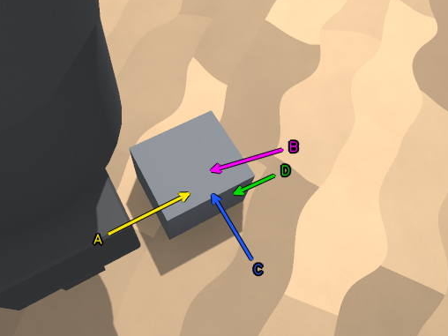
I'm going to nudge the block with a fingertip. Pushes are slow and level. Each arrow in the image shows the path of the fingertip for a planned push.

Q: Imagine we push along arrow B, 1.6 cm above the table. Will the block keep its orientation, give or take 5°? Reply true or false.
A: true
